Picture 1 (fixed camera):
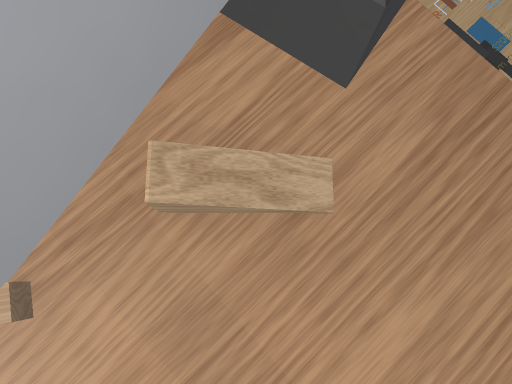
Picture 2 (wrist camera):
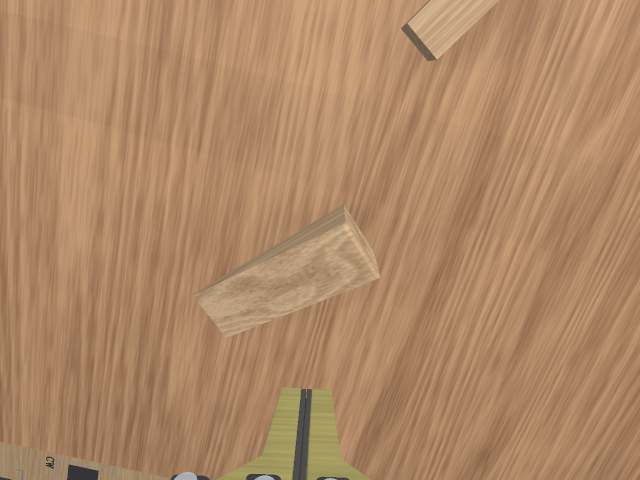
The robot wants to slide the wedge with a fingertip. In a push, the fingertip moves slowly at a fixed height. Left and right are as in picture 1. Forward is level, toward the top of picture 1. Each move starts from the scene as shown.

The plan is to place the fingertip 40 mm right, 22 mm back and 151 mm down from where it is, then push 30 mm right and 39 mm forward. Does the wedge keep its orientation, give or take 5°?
No.

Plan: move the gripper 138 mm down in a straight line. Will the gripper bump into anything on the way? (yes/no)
yes

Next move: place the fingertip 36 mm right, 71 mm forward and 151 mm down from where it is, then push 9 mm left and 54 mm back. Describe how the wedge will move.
It slides, and turns clockwise by about 25° (seen from above).

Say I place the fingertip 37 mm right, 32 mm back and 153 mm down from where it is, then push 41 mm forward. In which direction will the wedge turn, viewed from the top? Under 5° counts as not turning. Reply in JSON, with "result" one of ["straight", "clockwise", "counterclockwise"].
{"result": "counterclockwise"}

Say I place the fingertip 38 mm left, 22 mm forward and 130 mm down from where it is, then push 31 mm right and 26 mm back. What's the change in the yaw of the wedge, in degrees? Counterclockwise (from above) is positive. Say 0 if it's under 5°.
19

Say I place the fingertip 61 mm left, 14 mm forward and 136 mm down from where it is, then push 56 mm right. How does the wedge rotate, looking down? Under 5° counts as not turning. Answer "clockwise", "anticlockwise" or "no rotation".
no rotation
